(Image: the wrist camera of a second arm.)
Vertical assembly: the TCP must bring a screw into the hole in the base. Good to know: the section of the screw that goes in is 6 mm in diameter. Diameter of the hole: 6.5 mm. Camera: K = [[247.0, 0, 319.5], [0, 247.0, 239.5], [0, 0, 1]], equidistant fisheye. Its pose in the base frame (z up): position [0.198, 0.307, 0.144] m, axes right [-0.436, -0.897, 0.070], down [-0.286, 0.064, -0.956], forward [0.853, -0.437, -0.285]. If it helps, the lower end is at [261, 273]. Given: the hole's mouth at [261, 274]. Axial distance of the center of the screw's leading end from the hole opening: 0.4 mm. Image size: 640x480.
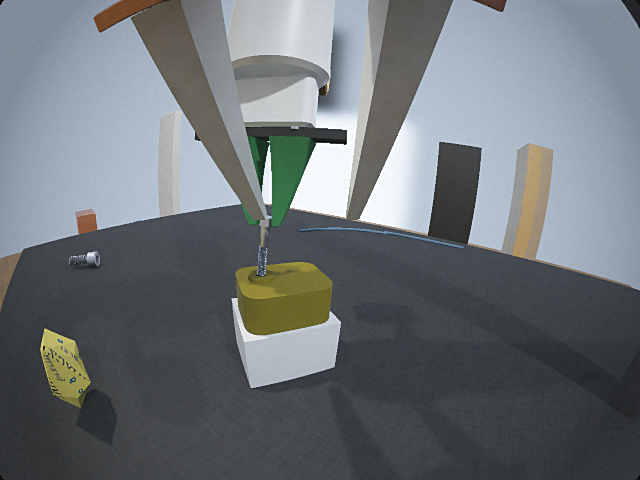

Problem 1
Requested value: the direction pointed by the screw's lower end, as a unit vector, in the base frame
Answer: [0.04, 0.08, -1.00]

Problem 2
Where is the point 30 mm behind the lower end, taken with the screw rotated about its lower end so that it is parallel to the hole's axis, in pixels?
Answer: [261, 229]

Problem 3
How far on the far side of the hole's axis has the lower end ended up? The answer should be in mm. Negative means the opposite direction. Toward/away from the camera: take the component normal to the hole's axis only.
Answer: +0.1

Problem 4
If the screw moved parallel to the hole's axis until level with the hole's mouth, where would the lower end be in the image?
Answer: [261, 274]

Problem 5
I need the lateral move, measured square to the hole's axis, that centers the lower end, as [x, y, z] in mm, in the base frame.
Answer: [-0.1, 0.1, 0.0]

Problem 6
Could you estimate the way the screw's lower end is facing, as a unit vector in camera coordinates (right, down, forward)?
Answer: [-0.16, 0.94, 0.29]

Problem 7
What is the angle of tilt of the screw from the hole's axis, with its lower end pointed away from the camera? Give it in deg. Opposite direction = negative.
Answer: +1

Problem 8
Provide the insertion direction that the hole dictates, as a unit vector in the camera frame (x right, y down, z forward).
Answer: [-0.07, 0.96, 0.29]

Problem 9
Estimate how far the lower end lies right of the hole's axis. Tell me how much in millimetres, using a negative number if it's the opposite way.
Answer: +0.1

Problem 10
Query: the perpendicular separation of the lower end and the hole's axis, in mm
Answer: 0.2 mm
